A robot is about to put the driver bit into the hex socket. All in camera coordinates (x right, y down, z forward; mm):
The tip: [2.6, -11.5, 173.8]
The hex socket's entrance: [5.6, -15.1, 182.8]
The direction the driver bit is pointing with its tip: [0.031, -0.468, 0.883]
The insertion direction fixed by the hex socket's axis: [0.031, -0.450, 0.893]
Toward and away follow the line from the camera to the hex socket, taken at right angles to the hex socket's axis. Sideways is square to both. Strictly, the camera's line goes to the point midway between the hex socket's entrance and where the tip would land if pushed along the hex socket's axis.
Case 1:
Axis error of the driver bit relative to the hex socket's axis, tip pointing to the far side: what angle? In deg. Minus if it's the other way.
-1

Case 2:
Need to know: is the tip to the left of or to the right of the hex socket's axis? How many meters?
0.0027 m left

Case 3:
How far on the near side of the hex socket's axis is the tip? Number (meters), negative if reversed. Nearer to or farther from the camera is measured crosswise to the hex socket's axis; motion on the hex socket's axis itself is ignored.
0.0008
